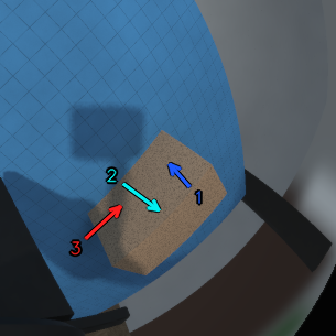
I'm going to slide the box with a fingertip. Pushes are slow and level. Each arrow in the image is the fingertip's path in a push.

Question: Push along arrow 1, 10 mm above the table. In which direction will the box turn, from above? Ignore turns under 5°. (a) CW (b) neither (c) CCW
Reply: c
